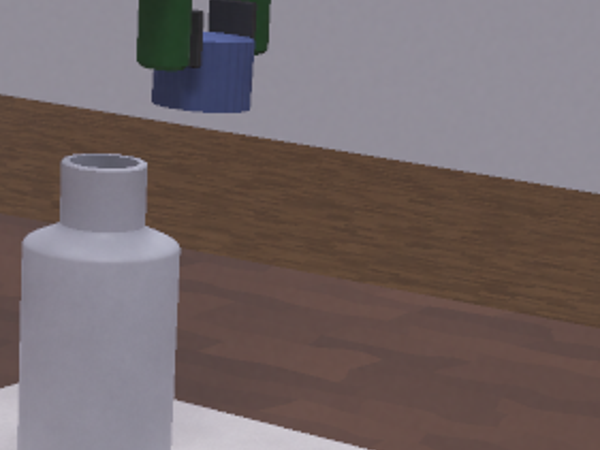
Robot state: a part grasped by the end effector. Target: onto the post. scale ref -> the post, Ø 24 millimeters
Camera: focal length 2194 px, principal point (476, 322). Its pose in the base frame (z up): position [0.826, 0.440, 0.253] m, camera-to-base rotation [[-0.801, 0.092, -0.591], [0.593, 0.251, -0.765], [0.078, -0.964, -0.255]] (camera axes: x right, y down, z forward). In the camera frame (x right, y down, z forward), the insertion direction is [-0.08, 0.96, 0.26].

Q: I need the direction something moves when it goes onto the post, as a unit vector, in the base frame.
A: [0.00, 0.00, -1.00]
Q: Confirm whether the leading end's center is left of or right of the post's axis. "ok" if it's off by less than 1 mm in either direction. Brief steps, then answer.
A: Leading end at (200, 105), post at (104, 161)
Gap along the axis ≈ 15.9 mm
Pushed straight on, it lands at (198, 160)
Its miss has a component of 93.5 px right
Scale that way ≈ 3.56 px/mm
Offset = 93.5 / 3.56 = 26.3 mm
Final answer: right
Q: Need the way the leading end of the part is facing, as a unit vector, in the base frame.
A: [0.04, 0.02, -1.00]
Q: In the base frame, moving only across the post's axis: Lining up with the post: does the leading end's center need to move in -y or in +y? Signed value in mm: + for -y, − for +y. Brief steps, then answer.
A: Move right ≈ -26.3 mm, along [-0.88, 0.48, 0.00]
Move away from the camera ≈ -8.4 mm, along [-0.48, -0.88, 0.00]
y: -26.3 × 0.48 + -8.4 × -0.88 = -5.2 mm
Final answer: 5.2
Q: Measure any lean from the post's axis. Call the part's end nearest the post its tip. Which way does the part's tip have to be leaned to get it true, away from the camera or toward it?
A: Away
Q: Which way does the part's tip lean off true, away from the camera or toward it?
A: Toward
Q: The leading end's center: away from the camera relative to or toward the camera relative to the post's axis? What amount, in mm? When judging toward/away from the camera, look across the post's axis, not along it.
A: Unclear from this view: somewhere between 2.0 mm away and 16.0 mm away. A closer look or another angle would help.
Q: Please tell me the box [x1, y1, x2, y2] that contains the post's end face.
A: [63, 153, 145, 169]
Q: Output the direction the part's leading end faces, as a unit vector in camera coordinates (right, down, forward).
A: [-0.09, 0.97, 0.22]
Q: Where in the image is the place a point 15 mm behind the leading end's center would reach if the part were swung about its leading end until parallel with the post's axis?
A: (203, 53)
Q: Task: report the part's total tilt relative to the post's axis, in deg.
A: 3 deg
